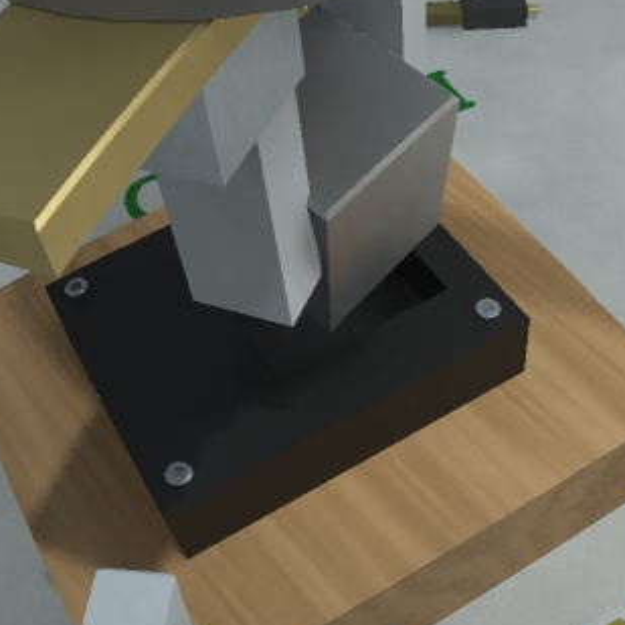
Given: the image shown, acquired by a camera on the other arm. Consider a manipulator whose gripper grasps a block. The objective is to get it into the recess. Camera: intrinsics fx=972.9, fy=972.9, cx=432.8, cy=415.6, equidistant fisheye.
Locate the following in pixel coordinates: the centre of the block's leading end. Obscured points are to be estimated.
(325, 230)
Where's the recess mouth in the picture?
(317, 270)
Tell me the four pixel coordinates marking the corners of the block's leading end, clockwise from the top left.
(218, 236), (321, 143), (431, 225), (330, 327)
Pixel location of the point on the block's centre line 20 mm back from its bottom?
(323, 165)
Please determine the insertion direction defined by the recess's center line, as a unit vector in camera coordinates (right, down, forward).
[0.01, 0.55, 0.83]
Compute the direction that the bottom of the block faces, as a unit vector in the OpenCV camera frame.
[-0.08, 0.33, 0.94]
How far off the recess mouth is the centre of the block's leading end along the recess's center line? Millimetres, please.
16 mm
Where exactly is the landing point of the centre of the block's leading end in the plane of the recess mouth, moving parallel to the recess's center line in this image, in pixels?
(333, 290)
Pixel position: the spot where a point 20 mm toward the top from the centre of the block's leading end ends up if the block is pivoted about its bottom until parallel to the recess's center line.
(313, 141)
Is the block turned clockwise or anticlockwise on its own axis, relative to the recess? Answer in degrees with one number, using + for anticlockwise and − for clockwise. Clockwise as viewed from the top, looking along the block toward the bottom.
+17
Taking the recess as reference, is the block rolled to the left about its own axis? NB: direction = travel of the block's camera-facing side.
No
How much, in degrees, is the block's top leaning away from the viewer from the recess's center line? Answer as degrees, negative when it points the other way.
-15
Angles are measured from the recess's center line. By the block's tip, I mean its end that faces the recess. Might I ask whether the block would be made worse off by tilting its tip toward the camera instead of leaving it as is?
No
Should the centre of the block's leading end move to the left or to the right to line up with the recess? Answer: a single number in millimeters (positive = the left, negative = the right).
+2
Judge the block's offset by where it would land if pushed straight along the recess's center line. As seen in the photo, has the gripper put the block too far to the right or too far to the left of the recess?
It has put it too far to the right.
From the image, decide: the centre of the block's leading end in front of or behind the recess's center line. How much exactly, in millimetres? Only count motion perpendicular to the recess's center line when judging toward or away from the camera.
5 mm in front
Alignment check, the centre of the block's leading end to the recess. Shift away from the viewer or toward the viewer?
Away
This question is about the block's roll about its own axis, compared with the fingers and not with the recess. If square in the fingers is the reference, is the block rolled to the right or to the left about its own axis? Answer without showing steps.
Left
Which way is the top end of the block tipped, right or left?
It's tipped right.
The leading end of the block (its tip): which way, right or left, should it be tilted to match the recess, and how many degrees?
Right, 3°
